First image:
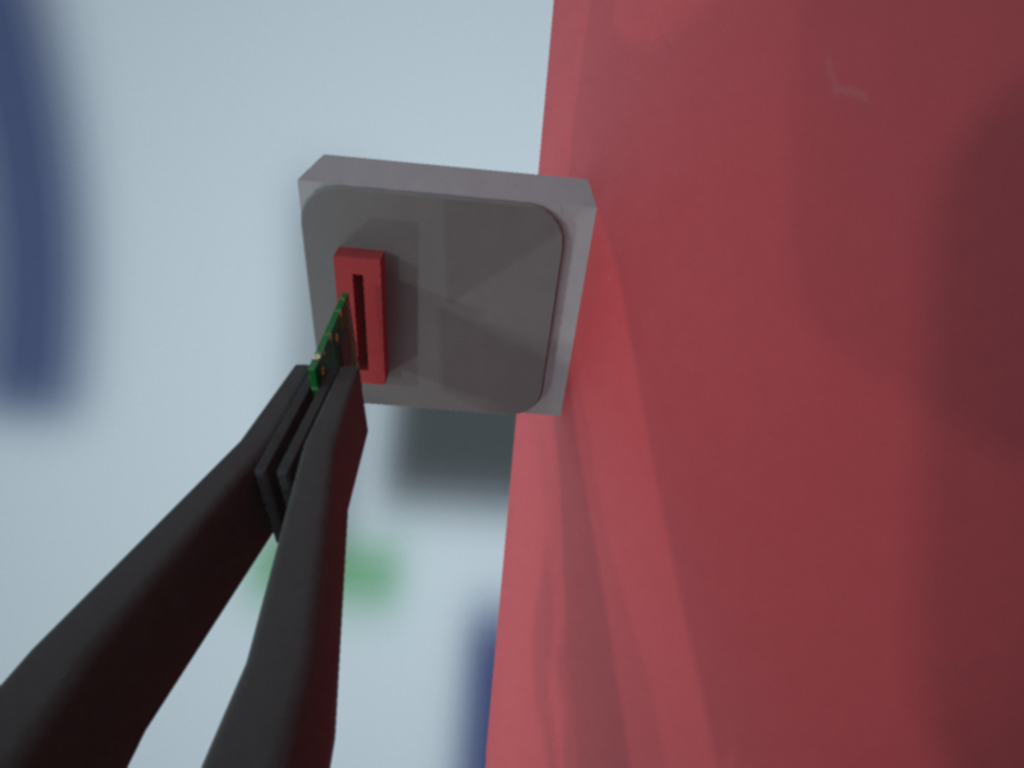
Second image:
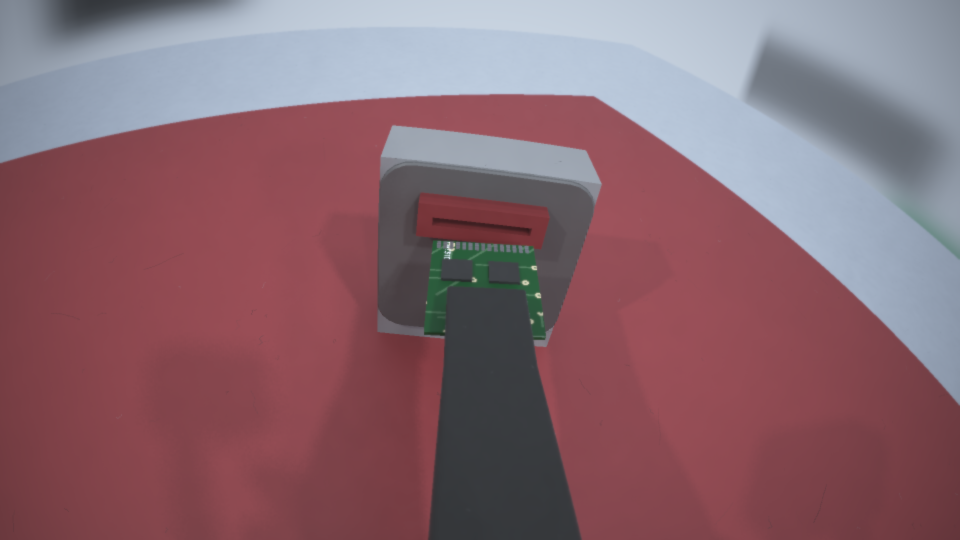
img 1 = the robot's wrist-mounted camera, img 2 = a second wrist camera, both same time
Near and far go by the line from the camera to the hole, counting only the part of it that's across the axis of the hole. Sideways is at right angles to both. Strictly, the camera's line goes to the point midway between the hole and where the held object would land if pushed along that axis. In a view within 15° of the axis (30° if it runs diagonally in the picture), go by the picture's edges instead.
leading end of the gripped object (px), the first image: (353, 341)
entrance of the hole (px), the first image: (360, 324)
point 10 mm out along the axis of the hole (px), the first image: (353, 341)
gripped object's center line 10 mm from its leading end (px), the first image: (346, 360)
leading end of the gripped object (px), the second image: (483, 244)
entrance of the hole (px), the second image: (482, 226)
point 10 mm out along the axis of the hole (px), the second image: (482, 244)
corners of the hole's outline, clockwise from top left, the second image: (432, 217), (531, 228), (530, 236), (431, 225)
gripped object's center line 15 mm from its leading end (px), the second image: (484, 276)
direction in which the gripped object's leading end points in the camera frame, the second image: [-0.01, -0.66, 0.75]
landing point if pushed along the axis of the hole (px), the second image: (482, 226)
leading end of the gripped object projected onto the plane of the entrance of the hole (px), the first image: (360, 324)
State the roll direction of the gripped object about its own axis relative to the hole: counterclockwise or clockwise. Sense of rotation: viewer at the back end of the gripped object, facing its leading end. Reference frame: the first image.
counterclockwise
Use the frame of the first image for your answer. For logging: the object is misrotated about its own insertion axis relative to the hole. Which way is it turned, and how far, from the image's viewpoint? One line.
counterclockwise 4 degrees
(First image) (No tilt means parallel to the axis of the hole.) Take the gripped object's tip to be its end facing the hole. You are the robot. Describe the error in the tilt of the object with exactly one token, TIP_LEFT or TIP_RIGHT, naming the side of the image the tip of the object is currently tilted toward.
TIP_LEFT
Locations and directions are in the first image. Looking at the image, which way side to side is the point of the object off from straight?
Left
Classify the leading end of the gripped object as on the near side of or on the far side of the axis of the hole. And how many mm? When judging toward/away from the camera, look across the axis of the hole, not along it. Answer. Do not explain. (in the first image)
0 mm
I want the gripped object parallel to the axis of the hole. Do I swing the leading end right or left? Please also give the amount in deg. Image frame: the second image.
left, 1°
